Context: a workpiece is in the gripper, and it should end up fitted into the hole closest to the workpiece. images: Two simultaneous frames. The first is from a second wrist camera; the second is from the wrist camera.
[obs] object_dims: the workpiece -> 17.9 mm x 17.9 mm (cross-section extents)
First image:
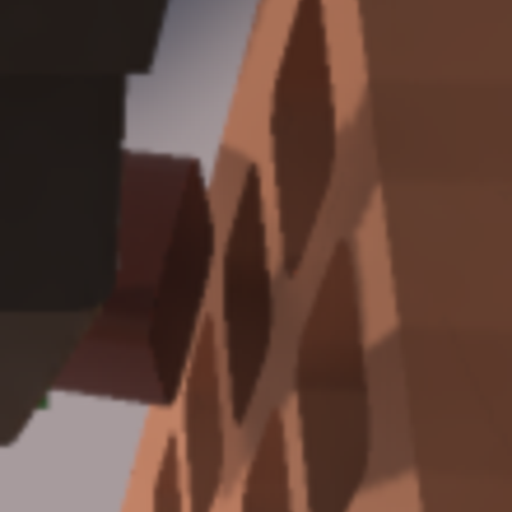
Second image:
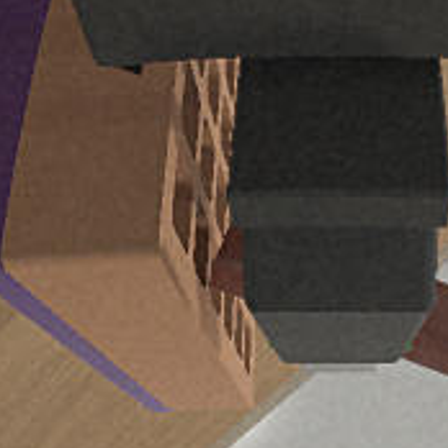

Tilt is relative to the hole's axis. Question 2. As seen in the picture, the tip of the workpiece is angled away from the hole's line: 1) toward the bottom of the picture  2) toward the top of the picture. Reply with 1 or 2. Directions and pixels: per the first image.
1
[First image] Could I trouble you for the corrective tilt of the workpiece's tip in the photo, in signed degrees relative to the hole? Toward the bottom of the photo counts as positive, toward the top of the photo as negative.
-7.5°
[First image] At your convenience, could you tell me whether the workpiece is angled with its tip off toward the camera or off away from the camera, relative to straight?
Toward
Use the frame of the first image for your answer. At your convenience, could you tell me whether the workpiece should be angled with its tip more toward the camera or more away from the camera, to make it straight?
Away
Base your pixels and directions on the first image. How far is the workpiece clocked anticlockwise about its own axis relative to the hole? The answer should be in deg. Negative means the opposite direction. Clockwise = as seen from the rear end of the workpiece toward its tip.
-7.1
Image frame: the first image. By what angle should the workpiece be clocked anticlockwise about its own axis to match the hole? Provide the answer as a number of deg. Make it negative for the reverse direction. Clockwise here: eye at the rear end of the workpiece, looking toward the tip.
7.1
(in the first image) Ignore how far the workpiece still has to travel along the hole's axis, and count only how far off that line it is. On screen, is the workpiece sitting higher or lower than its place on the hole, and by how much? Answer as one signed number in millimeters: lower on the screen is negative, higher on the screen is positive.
+1.0 mm
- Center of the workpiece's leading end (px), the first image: (184, 286)
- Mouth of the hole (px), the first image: (245, 297)
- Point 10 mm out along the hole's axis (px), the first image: (130, 297)
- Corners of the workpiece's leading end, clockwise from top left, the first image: (197, 142), (217, 243), (172, 420), (147, 334)
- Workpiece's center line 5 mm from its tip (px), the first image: (128, 278)
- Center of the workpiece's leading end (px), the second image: (223, 245)
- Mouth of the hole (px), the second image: (201, 244)
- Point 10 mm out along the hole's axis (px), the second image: (242, 243)
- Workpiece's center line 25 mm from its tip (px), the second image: (319, 280)
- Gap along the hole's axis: 5.4 mm
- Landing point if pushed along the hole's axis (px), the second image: (201, 245)
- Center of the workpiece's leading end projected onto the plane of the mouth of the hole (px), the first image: (246, 286)
